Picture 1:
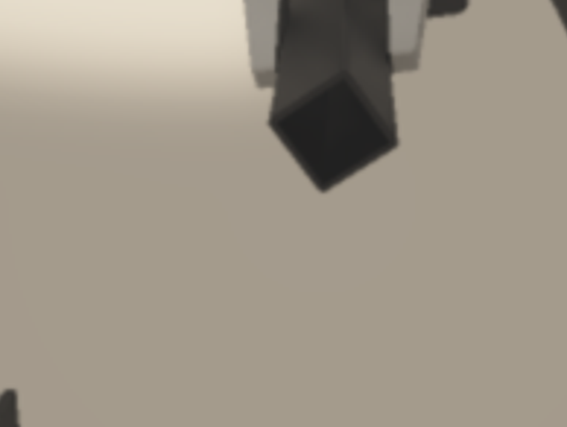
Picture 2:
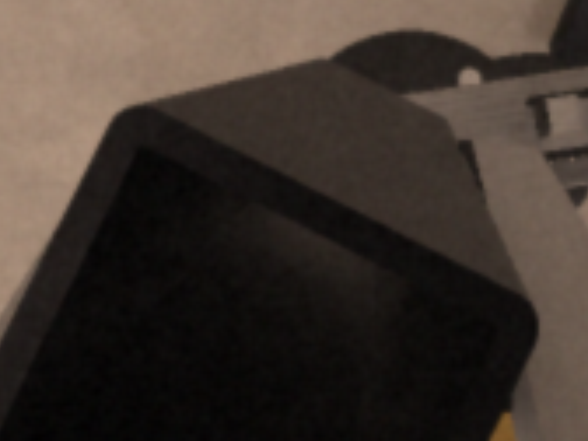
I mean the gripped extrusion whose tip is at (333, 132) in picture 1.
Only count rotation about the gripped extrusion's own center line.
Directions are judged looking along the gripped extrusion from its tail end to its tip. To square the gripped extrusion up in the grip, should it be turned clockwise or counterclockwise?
Counterclockwise
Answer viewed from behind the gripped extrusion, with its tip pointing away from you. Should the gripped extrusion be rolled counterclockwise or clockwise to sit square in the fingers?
Counterclockwise
